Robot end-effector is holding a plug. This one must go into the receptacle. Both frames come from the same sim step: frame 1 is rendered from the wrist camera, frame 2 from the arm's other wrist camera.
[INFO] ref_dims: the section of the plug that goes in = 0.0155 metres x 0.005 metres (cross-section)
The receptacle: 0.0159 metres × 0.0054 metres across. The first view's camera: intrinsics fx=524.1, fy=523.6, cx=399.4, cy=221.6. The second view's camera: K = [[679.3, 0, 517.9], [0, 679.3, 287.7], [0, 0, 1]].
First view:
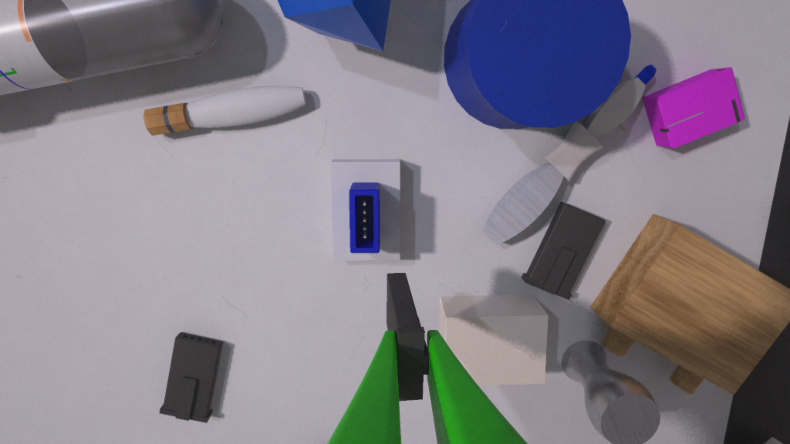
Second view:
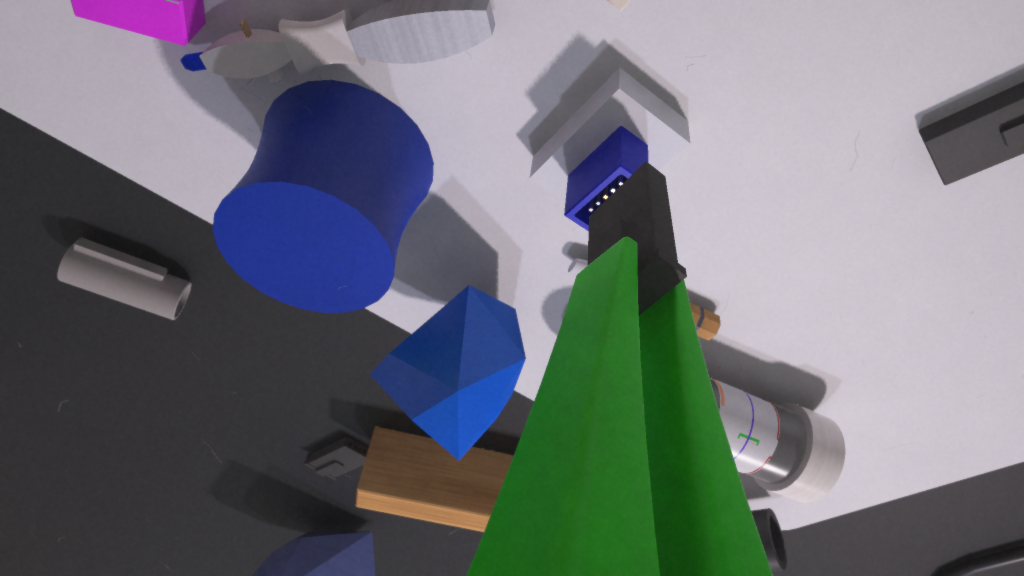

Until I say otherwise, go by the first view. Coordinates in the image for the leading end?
[396, 299]
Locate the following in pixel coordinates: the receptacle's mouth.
[364, 222]
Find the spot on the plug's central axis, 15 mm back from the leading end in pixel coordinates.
[402, 329]
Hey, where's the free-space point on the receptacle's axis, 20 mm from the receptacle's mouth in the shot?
[361, 238]
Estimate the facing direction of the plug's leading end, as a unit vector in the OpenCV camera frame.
[-0.11, -0.34, 0.93]
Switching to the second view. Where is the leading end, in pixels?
[626, 197]
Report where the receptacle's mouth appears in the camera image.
[605, 201]
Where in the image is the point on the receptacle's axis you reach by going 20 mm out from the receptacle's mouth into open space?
[603, 265]
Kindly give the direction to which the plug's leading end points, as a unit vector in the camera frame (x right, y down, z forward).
[0.10, -0.62, 0.78]
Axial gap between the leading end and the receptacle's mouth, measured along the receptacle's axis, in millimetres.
21 mm
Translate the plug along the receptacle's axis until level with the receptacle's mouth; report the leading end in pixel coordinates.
[626, 132]
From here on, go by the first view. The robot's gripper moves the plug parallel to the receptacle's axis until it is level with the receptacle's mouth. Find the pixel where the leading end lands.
[394, 274]
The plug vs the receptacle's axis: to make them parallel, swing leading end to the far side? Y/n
Yes
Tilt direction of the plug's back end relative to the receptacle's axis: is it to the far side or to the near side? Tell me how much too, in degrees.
7.4 degrees to the far side
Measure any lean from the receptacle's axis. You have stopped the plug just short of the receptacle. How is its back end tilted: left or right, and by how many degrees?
Right, 5.1°
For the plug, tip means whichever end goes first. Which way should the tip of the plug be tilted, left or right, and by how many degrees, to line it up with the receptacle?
Right, 5.1 degrees
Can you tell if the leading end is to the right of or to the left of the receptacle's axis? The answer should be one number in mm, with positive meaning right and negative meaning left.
+10
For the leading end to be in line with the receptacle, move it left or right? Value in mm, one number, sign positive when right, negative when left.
-10
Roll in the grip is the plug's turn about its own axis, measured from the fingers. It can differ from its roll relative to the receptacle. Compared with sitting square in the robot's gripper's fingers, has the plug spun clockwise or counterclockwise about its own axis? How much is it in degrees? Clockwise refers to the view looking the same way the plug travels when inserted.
0.3 degrees clockwise
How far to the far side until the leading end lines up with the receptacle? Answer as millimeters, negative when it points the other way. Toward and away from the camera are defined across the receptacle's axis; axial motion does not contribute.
-16
